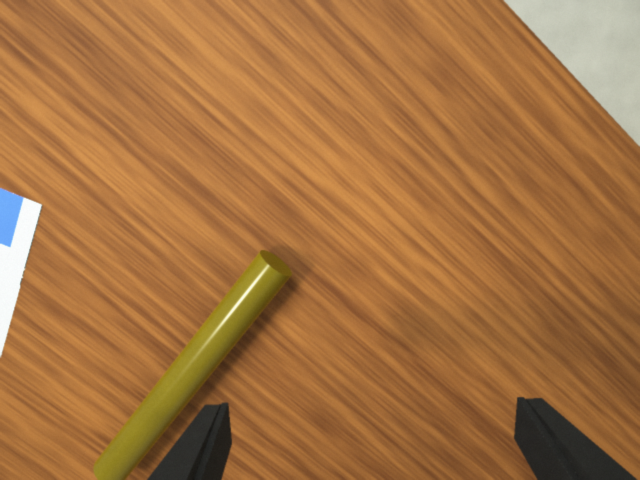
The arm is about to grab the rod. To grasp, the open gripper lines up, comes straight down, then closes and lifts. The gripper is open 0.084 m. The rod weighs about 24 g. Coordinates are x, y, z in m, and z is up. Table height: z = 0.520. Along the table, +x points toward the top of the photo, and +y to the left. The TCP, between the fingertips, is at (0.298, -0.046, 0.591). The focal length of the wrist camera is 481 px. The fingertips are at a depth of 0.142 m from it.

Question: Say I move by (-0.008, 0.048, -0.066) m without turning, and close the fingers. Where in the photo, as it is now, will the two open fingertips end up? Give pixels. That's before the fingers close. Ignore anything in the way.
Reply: (152, 344) and (344, 339)

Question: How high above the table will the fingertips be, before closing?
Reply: 0.005 m

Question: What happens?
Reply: It's held firmly, and lifts cleanly.

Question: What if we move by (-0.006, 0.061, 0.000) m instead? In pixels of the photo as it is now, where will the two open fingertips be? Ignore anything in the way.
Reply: (30, 437) and (306, 432)

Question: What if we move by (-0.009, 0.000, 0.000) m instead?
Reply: (232, 449) and (512, 445)

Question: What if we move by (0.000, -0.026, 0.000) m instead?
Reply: (318, 423) and (605, 418)
